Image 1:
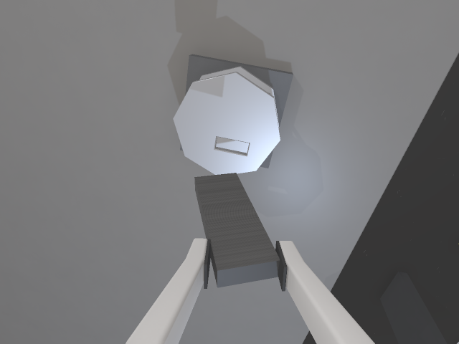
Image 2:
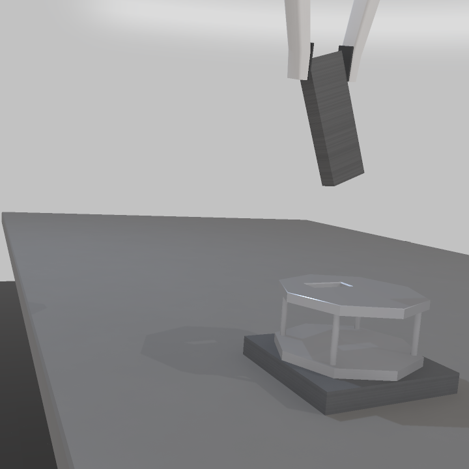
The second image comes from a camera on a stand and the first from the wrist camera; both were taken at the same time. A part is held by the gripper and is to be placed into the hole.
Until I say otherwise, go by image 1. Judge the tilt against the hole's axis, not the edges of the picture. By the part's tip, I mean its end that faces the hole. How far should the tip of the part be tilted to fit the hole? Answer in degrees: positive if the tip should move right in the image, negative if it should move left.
+20.0°
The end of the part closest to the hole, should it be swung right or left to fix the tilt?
It should be swung right.
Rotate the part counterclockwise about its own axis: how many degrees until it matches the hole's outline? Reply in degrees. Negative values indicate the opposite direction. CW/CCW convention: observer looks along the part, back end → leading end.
-9.2
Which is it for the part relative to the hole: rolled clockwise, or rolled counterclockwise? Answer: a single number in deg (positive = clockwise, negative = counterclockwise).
-9.2
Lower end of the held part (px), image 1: (215, 181)
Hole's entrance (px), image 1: (231, 146)
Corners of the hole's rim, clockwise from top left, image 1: (216, 137), (249, 143), (246, 155), (214, 149)
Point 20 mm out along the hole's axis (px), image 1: (229, 153)
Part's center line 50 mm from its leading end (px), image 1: (228, 218)
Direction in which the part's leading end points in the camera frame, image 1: [-0.20, -0.48, 0.85]
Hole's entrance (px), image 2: (328, 284)
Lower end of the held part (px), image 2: (343, 179)
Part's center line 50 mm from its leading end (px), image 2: (331, 119)
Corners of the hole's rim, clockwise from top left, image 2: (304, 283), (340, 282), (351, 285), (314, 287)
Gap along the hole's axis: 88.4 mm
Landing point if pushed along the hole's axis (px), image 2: (333, 285)
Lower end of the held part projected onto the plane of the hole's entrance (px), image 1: (228, 144)
